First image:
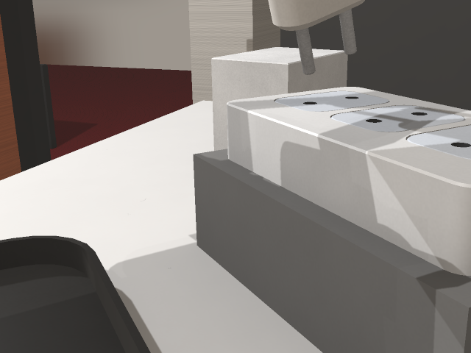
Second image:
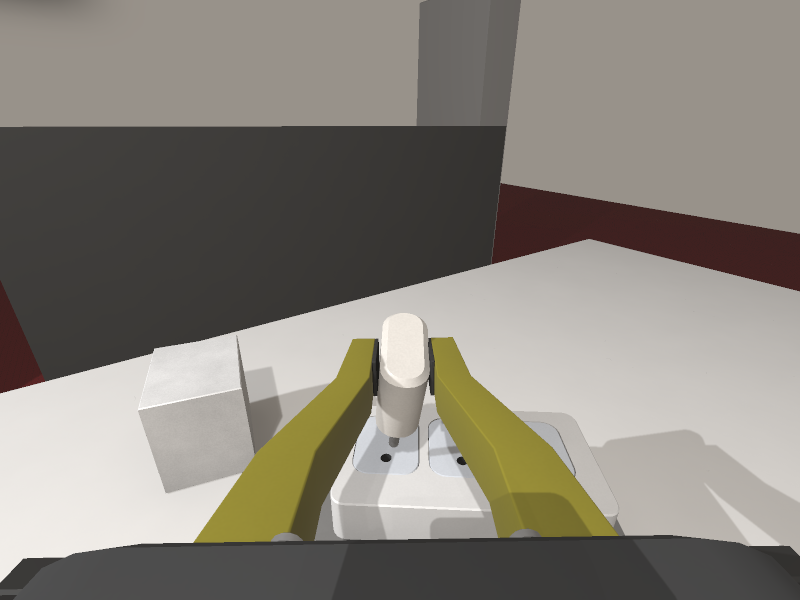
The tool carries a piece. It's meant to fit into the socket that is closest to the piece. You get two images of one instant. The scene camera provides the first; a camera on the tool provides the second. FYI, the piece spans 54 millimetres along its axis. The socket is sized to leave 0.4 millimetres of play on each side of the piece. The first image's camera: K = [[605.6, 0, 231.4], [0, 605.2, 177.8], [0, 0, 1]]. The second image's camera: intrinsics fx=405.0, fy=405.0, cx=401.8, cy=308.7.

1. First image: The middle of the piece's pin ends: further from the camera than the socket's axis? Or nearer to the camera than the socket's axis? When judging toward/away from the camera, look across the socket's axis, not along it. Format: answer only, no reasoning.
Nearer
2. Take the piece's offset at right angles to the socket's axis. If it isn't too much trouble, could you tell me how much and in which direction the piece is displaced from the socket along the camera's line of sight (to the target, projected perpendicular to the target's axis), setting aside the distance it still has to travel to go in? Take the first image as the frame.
5 mm toward the camera
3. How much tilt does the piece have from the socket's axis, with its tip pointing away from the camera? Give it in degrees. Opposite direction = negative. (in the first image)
14
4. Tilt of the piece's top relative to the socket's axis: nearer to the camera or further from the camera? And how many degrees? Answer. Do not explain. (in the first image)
Nearer, 14°
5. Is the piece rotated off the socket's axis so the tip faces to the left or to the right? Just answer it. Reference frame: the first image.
Right
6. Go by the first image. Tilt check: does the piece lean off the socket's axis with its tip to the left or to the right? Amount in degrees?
Right, 10°
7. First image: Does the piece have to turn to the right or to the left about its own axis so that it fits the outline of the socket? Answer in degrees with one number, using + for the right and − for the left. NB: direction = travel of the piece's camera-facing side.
-3
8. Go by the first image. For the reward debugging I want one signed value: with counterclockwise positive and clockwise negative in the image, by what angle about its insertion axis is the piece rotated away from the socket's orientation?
3°
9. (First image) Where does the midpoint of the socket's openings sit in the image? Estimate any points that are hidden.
[331, 100]
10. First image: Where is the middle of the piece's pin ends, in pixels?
[330, 62]
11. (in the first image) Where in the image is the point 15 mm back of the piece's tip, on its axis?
[324, 21]
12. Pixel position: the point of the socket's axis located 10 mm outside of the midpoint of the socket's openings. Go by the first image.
[332, 73]
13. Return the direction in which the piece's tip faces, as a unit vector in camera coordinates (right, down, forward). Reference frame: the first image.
[0.23, 0.84, 0.50]
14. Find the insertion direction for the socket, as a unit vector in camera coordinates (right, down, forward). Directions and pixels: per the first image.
[0.02, 0.95, 0.31]
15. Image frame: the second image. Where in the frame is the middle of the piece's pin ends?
[394, 424]
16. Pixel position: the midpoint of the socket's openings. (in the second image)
[387, 442]
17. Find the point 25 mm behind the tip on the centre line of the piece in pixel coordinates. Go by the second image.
[398, 391]
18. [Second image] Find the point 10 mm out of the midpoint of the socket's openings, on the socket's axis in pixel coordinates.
[387, 426]
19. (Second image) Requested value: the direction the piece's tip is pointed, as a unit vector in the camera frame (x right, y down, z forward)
[-0.09, 0.74, 0.67]
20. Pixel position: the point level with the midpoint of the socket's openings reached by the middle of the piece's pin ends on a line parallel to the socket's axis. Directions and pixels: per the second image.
[394, 448]
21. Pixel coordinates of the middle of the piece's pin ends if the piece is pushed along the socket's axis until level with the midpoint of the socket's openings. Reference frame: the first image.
[329, 102]
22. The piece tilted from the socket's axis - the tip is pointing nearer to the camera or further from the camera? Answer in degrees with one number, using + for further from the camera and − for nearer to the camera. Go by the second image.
17
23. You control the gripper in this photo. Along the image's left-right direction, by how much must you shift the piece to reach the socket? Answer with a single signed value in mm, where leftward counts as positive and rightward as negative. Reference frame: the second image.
+3 mm
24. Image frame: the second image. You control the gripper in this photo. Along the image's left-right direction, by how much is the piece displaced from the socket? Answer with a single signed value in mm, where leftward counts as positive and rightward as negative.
-3 mm
